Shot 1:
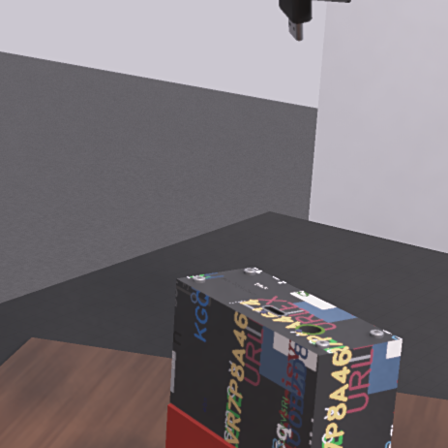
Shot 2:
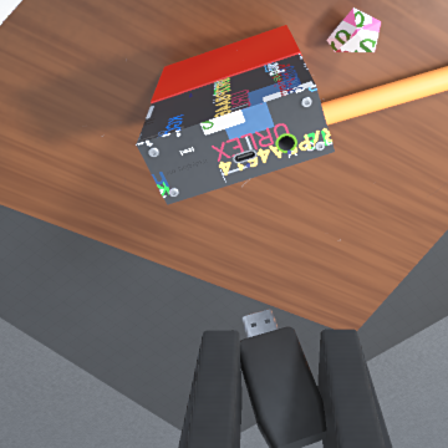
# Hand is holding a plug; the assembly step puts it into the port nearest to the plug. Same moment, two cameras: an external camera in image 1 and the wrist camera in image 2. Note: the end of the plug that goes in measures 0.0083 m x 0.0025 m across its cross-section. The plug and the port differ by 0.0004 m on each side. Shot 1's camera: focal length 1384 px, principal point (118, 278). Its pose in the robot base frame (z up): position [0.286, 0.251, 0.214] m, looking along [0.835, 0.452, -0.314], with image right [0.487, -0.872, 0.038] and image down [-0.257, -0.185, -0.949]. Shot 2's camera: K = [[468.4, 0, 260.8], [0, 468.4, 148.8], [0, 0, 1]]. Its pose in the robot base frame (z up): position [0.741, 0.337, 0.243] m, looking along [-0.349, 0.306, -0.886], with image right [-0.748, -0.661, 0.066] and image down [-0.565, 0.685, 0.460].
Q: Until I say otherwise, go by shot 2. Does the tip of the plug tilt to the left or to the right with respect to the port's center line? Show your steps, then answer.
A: Tip at (256, 314)
30 mm back along its center line: (298, 436)
If it were straight, that would be at (265, 428)
The difference has a component of 33.3 px to the right
At about 4.81 px/mm, that's 33.3 / 4.81 = 6.9 mm
Its rear end leans asin(6.9 / 30) = 13° that way, so its tip points to the left
Final answer: Left
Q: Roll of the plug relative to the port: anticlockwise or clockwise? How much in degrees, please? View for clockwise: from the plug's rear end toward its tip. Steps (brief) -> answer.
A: Across its tip, its midline runs from (241, 318) to (271, 310)
Matched to the port, that would run from (242, 321) to (271, 308)
So it's rolled about 18° clockwise
Final answer: Clockwise, 18 deg
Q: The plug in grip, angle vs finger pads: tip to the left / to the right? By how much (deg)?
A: Left, 17 deg
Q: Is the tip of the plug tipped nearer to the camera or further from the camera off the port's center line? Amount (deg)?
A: Nearer, 12 deg
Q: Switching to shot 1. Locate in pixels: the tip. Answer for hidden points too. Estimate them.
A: (296, 35)
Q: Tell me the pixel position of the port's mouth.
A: (274, 310)
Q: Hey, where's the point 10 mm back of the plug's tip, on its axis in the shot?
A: (295, 4)
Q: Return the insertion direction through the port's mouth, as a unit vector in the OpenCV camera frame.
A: [-0.04, 0.95, 0.31]
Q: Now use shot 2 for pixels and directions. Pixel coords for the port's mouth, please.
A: (244, 156)
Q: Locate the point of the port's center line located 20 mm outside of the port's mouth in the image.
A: (246, 181)
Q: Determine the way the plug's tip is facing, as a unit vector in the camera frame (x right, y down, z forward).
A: [-0.30, -0.60, 0.74]
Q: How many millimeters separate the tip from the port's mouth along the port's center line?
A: 87.0 mm
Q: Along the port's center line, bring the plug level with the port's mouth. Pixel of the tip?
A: (245, 156)
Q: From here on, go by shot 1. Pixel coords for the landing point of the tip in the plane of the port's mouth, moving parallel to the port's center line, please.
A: (274, 310)
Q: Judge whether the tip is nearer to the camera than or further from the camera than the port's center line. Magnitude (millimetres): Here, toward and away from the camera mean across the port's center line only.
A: 0.0 mm
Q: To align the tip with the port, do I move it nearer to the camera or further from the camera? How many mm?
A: 0.0 mm
